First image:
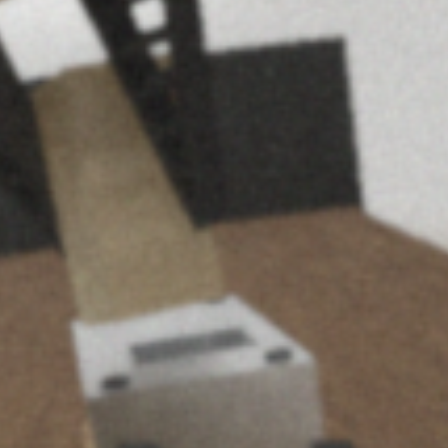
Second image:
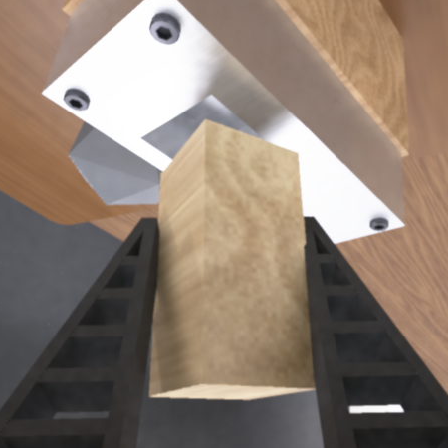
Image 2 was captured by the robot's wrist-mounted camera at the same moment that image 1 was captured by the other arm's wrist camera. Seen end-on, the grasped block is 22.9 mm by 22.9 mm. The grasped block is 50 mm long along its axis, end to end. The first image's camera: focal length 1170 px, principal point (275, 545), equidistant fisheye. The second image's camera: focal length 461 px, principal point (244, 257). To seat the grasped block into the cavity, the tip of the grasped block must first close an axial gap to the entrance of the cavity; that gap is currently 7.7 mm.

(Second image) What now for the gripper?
Tilt the grasped block's tail end 7 deg left, pivoting on its tip. Twist it 17 deg clockwise, as seen from its tail end. Shift the grasped block 4 mm left and 5 mm to the far side. Then guide it straight in.
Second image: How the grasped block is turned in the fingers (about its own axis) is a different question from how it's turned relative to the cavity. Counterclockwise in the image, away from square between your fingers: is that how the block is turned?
No
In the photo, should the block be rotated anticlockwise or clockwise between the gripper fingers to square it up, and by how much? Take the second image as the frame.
It should be rotated 30° anticlockwise between the fingers.
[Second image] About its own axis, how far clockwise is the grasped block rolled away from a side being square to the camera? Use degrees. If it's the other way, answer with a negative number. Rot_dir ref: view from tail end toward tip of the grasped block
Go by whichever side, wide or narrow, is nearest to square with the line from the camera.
30
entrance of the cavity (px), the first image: (190, 344)
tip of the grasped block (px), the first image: (151, 313)
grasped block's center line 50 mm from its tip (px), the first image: (100, 72)
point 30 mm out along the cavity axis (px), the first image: (170, 198)
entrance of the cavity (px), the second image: (211, 147)
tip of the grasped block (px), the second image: (227, 163)
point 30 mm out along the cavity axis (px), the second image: (193, 259)
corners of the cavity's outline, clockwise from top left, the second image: (139, 138), (211, 94), (283, 156), (211, 186)
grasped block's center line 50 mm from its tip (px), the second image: (229, 392)
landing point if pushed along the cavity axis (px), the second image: (231, 136)
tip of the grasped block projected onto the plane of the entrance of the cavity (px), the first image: (157, 350)
